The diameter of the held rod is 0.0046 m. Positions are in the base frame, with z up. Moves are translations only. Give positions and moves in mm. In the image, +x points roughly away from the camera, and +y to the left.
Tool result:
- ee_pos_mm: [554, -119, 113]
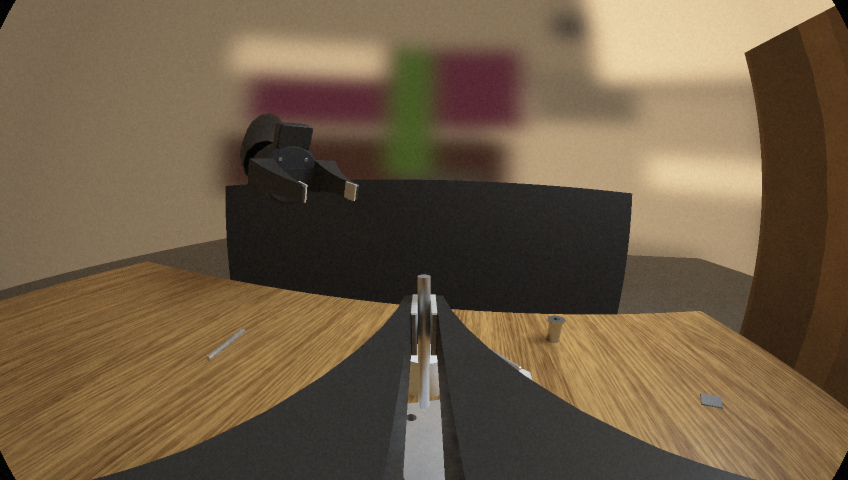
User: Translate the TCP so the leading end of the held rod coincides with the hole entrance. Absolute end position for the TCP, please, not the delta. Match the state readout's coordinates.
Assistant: [554, -113, 106]
